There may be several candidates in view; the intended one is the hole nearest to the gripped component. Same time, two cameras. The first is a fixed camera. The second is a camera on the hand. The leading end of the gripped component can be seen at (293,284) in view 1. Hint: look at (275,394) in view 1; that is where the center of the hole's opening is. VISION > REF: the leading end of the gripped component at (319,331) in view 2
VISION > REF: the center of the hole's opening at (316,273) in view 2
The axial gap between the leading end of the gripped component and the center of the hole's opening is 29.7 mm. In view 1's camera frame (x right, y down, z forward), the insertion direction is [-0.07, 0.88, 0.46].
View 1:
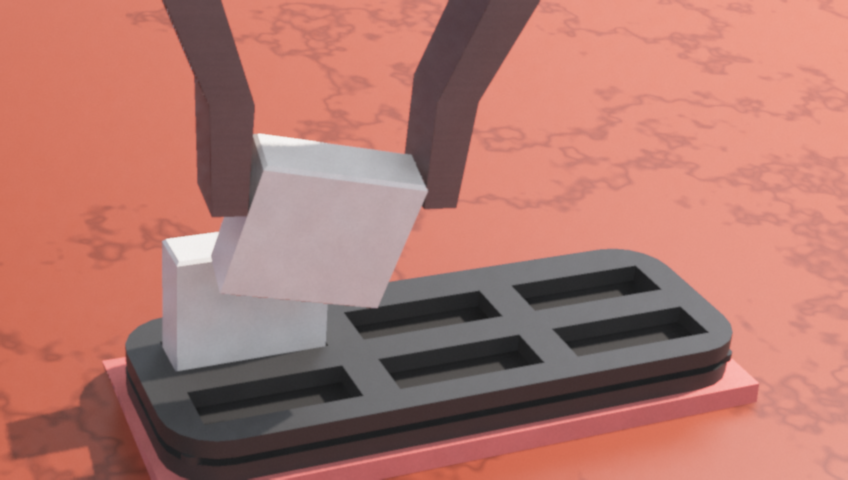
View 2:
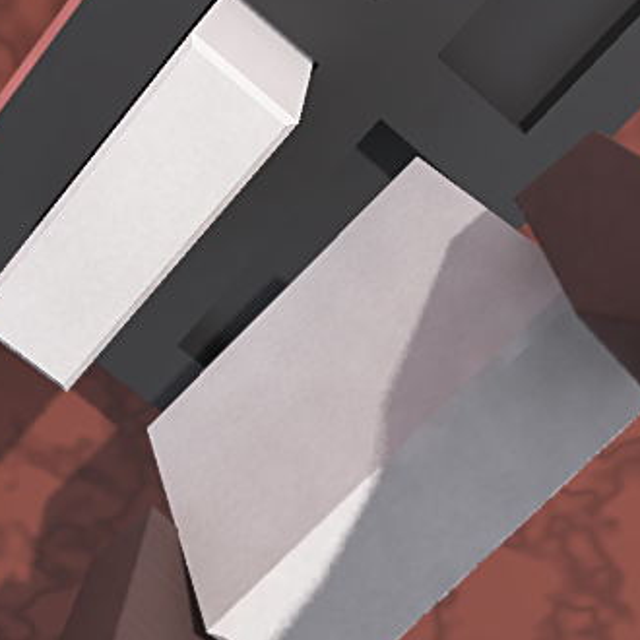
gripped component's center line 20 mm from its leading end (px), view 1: (318,220)
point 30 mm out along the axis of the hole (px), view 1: (279,289)
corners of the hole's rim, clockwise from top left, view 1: (186,392), (342,365), (363,395), (204,425)
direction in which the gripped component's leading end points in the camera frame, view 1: [-0.33, 0.77, 0.55]
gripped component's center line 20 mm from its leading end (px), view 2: (376,413)
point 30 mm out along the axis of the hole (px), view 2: (304,369)
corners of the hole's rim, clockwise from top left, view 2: (380,118), (467,194), (260,410), (176,345)
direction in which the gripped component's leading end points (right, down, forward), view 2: [-0.22, -0.40, 0.89]
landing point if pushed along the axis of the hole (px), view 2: (329,242)
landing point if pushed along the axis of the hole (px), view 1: (289,387)
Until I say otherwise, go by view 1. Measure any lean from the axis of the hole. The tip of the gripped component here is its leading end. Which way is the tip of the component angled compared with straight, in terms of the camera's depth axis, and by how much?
Away from the camera, 8°
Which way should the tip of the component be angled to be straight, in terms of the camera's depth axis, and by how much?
Toward the camera, 8°
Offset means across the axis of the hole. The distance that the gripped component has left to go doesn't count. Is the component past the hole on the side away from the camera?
Yes
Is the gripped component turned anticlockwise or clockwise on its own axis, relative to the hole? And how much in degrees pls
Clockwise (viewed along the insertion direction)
6 degrees clockwise
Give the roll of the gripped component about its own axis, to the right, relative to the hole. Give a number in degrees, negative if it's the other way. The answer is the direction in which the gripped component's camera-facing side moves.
-6
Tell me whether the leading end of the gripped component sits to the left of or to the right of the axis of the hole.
right
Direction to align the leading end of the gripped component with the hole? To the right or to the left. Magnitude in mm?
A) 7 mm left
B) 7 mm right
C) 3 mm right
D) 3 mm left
D
